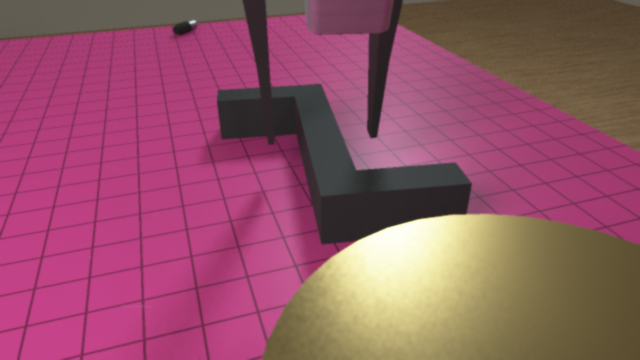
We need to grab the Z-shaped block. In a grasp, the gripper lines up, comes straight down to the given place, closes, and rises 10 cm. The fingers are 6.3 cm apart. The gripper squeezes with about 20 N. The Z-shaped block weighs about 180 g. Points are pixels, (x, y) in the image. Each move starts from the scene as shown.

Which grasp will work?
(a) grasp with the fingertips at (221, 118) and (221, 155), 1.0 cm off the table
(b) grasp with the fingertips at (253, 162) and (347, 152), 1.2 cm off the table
(b)
